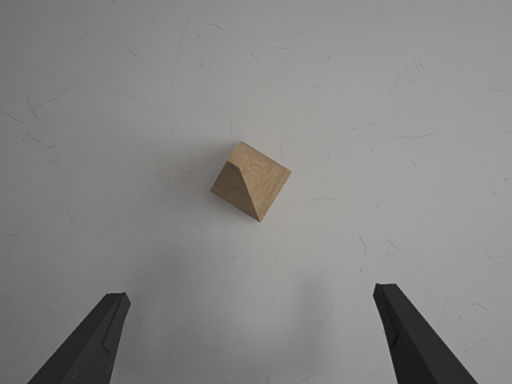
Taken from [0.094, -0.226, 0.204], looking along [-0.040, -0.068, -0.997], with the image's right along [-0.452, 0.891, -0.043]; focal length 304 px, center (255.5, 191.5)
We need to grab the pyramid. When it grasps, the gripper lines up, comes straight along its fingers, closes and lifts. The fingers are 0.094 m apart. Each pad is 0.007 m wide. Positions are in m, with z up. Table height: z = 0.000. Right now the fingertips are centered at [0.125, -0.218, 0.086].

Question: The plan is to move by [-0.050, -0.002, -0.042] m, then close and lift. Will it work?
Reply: No.

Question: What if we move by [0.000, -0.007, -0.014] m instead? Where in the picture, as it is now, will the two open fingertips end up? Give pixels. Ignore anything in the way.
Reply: [130, 280] and [347, 273]

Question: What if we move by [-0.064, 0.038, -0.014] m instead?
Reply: [287, 197] and [510, 186]
